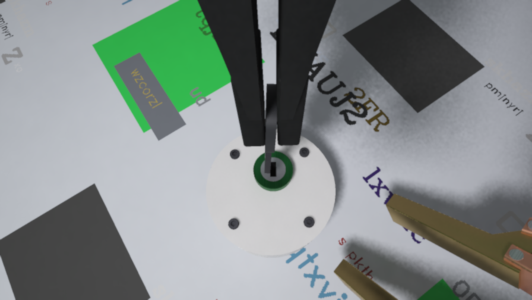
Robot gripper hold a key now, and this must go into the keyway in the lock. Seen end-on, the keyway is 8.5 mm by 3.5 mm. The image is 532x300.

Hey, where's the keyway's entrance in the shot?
(273, 169)
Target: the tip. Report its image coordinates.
(267, 169)
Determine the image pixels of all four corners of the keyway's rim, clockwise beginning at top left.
(269, 161), (276, 161), (276, 176), (270, 176)
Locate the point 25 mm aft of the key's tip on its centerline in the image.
(268, 142)
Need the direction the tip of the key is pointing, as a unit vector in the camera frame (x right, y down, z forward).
[-0.03, 0.51, 0.86]
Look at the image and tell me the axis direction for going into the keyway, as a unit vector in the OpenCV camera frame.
[0.03, 0.36, 0.93]
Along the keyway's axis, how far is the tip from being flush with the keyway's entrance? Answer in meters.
0.012 m
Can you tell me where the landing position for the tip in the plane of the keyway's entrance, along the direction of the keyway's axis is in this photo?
(267, 175)
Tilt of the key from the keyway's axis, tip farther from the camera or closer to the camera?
Closer
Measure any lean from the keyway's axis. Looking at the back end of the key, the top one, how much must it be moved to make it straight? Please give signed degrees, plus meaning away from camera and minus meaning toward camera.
-10°
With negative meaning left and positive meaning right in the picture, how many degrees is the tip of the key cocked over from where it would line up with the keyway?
-4°
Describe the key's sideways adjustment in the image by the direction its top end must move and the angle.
Left, 4°
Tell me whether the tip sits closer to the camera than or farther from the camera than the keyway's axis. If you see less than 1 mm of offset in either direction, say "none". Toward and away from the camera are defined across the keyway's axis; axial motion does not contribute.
Closer
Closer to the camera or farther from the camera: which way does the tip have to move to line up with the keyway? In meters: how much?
0.004 m farther
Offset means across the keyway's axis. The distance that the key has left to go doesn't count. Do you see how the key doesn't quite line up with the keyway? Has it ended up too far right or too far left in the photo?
It's ended up too far left.
